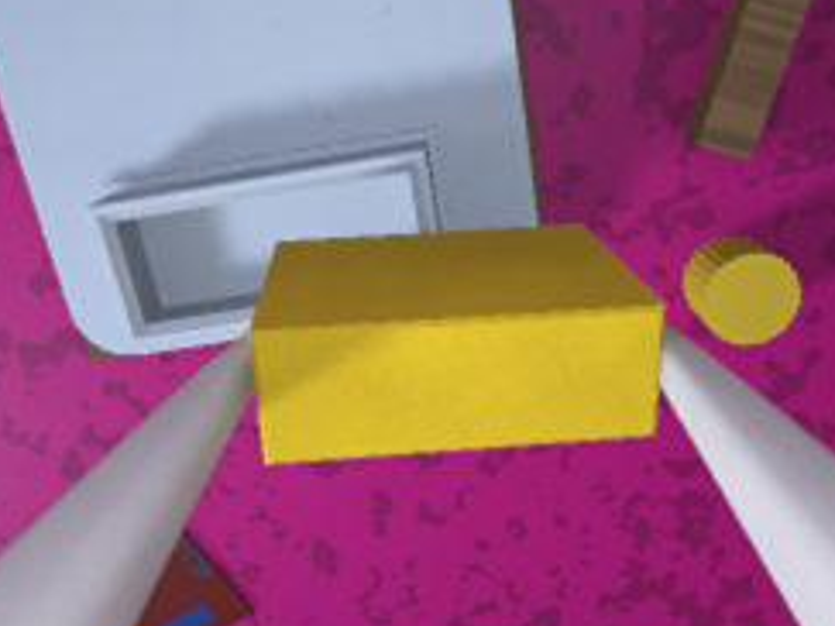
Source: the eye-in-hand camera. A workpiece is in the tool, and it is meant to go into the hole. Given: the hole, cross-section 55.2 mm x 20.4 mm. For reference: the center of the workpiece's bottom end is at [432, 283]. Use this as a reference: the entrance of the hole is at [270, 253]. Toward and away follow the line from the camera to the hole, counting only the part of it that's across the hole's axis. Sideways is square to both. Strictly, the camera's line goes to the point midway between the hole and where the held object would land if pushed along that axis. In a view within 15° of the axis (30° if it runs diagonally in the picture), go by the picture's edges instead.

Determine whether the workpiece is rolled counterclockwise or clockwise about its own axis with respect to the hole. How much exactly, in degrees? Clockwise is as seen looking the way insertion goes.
7.5 deg clockwise
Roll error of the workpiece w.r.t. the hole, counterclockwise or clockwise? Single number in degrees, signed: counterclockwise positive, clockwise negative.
-7.5
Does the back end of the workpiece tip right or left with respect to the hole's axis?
Right
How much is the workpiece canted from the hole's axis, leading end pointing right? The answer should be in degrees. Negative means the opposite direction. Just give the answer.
-6.0
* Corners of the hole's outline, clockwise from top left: [110, 224], [408, 173], [427, 282], [141, 328]
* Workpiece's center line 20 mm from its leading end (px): [443, 321]
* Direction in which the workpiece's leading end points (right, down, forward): [-0.08, -0.37, 0.92]
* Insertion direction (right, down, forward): [0.02, -0.35, 0.94]
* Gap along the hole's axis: 3.1 mm
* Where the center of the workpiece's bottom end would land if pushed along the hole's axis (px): [432, 278]
